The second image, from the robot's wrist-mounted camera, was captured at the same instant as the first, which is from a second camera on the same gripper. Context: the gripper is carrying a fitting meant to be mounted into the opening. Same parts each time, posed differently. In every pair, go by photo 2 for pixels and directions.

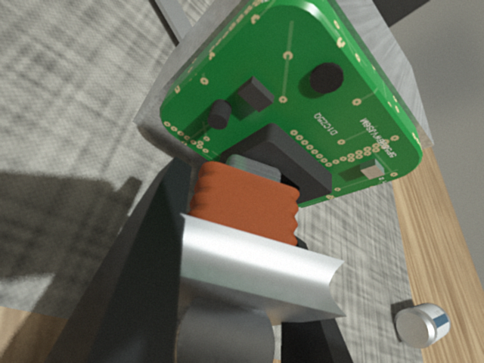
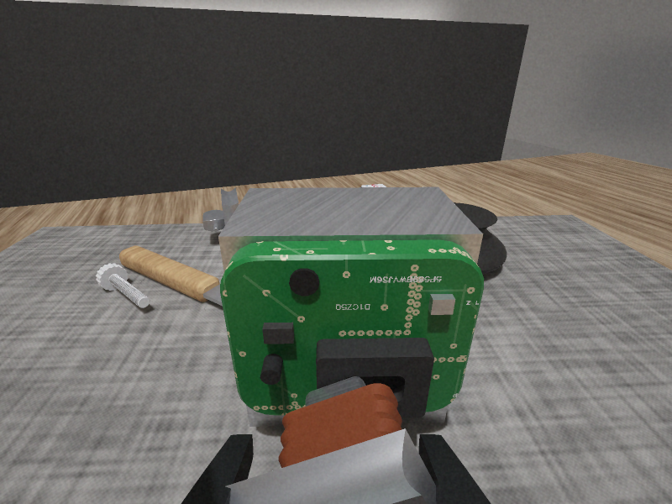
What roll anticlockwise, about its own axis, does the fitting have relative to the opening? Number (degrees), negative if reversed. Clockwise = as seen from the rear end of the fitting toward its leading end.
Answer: 24

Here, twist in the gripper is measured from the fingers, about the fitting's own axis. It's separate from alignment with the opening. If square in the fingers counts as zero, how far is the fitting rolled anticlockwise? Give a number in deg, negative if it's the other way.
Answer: 24

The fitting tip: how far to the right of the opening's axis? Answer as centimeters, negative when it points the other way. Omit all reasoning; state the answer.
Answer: -0.9

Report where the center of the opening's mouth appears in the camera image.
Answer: [373, 389]

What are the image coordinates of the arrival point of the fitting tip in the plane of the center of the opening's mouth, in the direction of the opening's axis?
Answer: [338, 391]

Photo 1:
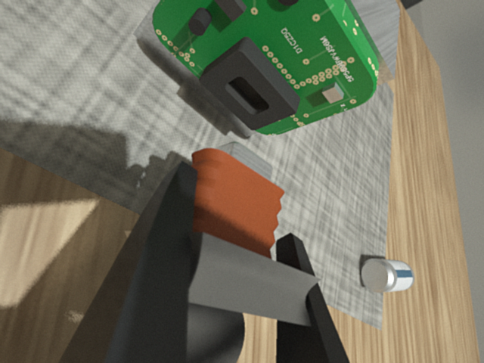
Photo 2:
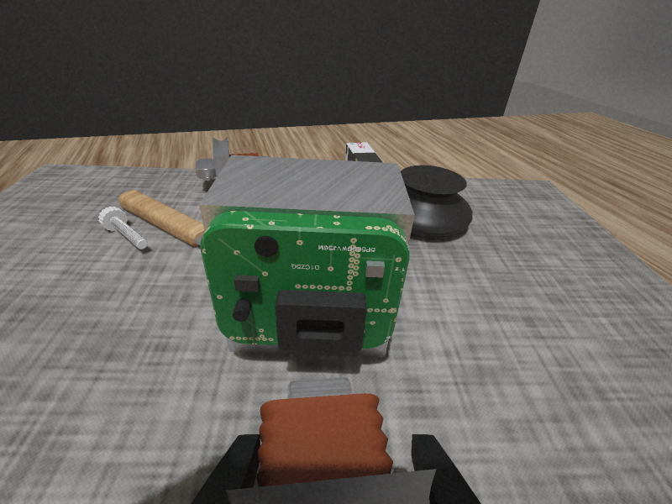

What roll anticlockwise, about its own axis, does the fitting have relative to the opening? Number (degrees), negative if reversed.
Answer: -1

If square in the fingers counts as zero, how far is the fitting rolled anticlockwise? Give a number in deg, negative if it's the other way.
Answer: -4

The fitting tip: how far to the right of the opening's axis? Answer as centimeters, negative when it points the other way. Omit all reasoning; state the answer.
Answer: 0.0

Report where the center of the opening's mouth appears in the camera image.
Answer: [320, 329]

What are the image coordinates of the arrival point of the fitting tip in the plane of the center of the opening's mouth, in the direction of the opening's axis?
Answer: [322, 306]

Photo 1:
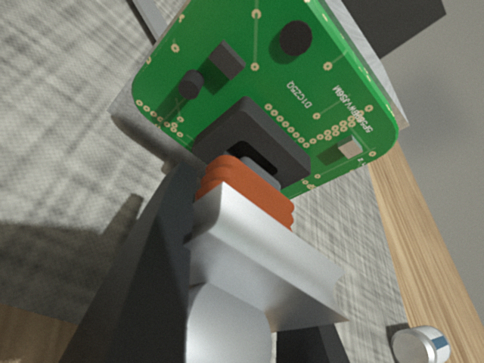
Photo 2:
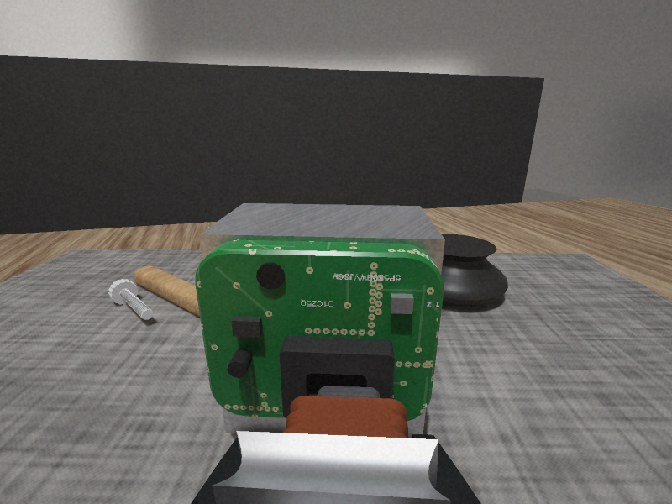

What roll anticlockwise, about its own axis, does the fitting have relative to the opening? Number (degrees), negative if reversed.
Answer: 3

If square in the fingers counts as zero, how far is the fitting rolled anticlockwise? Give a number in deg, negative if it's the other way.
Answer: 3

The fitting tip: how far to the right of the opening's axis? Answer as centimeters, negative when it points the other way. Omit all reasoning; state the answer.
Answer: 0.4

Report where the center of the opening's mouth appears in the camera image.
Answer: [336, 389]

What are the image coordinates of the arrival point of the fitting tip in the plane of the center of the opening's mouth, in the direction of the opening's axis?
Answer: [349, 394]
